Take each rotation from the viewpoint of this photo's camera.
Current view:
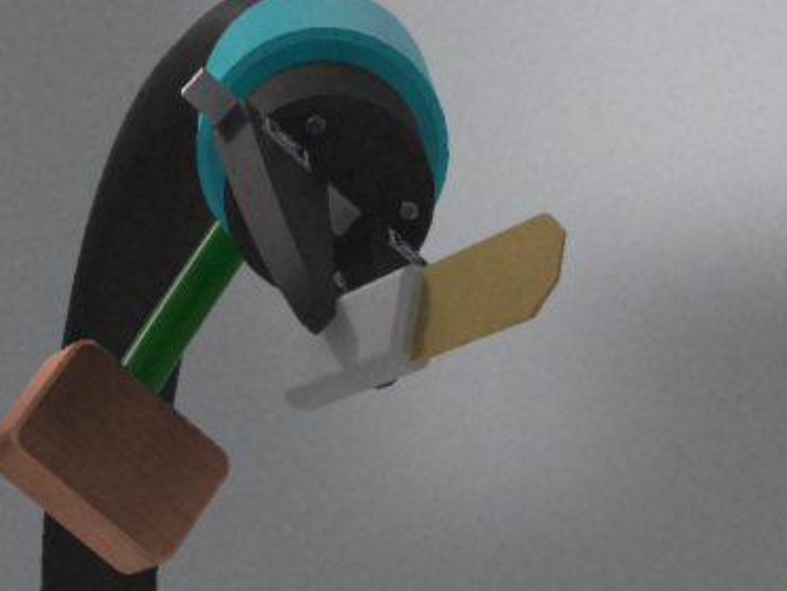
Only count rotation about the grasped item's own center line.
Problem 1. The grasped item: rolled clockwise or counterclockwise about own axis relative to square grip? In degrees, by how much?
Counterclockwise, 25 degrees
